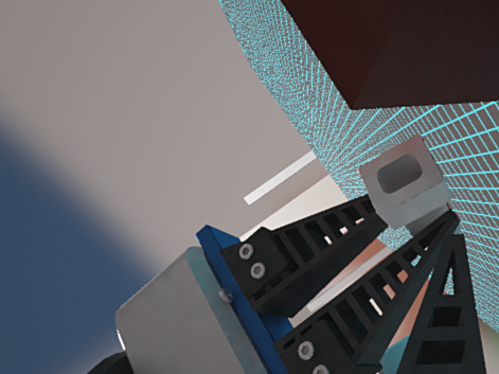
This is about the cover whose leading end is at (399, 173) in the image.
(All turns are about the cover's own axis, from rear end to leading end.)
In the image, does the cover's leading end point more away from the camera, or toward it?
toward
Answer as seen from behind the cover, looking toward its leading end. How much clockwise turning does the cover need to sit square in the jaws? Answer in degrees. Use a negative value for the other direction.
12.9
